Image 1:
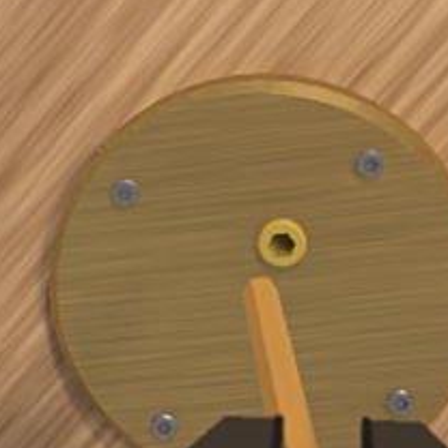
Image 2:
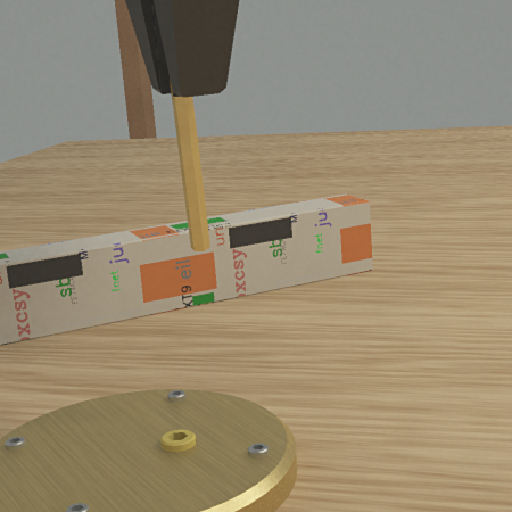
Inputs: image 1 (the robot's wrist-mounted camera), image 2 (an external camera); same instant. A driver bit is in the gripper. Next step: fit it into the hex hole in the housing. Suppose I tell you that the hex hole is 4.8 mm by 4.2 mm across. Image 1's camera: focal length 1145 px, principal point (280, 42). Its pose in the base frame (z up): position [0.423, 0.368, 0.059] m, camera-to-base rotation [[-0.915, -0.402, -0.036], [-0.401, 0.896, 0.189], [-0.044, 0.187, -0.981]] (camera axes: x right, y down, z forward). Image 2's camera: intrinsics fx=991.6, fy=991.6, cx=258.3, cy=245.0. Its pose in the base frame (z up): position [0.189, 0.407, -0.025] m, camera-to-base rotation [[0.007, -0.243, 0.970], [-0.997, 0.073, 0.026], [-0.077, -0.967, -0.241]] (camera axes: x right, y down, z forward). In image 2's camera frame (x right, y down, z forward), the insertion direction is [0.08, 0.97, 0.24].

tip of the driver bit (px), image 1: (259, 290)

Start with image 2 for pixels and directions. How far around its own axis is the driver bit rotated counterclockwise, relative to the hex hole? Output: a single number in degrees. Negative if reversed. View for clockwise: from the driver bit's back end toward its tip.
-8

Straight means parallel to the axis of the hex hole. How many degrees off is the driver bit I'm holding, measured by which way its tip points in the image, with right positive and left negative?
2°
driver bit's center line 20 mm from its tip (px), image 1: (278, 375)
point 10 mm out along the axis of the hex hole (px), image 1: (279, 268)

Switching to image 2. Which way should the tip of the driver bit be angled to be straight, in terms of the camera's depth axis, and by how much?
Toward the camera, 11°

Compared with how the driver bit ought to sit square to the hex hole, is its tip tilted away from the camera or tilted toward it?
Away from the camera

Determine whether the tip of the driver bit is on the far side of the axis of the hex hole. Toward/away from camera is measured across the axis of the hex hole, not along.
yes
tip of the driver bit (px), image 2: (200, 248)
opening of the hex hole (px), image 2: (177, 436)
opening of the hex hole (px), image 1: (281, 245)
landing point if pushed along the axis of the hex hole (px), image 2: (217, 424)
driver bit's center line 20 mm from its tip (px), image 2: (190, 165)
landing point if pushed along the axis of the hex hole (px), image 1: (275, 186)
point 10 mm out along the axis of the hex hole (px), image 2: (173, 396)
